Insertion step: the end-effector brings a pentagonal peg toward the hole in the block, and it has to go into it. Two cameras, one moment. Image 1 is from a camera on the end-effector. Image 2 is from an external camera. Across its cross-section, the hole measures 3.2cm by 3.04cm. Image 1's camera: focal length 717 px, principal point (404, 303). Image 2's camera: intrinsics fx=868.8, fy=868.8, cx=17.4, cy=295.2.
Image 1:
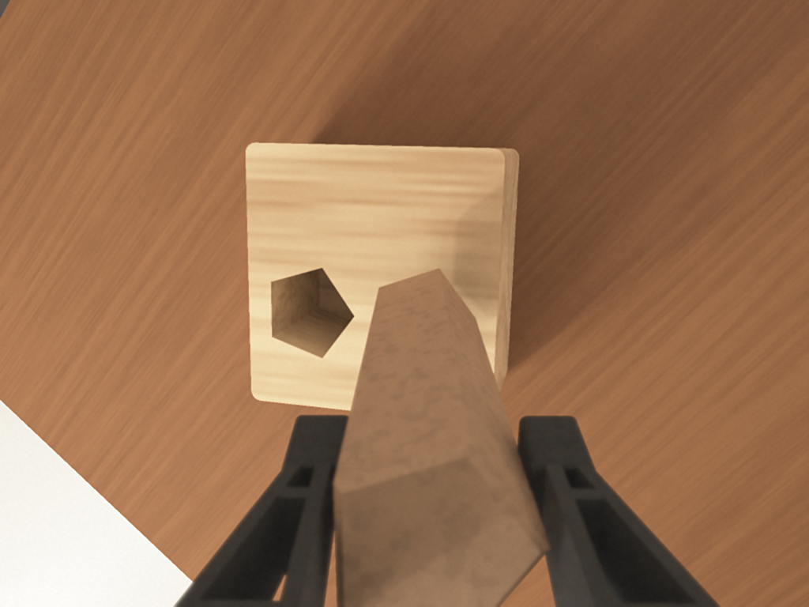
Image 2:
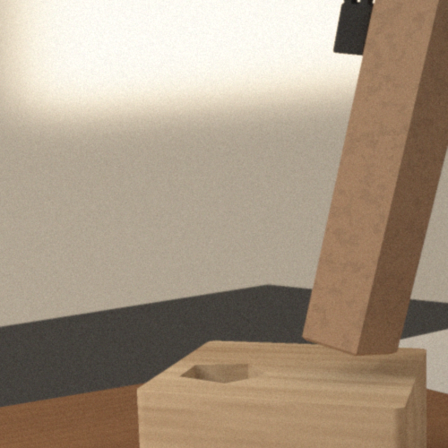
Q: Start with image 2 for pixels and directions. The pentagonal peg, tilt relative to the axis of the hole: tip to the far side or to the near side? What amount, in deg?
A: far side, 4°
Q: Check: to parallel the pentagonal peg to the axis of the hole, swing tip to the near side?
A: yes
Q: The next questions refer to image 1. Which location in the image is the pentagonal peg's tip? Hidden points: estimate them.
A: (422, 317)
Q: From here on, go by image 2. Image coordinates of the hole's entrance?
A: (222, 372)
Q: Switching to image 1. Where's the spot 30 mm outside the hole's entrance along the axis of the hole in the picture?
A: (272, 334)
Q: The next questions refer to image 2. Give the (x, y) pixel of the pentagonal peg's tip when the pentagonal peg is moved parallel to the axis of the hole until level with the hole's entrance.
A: (346, 375)
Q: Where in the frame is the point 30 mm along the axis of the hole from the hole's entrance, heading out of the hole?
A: (220, 292)
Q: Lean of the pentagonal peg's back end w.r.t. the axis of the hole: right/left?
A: right
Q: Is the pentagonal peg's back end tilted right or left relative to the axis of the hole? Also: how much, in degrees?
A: right, 12°
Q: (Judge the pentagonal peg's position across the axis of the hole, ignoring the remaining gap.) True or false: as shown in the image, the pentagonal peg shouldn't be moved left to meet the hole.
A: False
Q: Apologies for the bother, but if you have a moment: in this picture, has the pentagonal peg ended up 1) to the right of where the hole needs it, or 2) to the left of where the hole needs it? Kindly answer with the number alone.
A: 1
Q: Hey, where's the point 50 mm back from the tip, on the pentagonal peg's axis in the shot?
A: (378, 201)
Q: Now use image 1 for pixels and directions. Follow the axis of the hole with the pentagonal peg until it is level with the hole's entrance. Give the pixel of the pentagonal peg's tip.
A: (429, 309)
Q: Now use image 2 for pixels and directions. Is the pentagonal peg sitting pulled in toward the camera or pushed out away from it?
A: Pulled in toward the camera, 5 mm.
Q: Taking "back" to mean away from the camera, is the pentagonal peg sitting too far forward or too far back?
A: too far forward
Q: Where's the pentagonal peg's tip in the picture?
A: (345, 343)
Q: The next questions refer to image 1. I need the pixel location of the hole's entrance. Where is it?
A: (308, 312)
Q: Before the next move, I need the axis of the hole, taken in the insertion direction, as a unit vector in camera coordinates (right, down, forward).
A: [0.23, -0.20, 0.95]
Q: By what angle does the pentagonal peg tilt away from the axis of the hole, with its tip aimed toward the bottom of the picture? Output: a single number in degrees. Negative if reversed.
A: -1
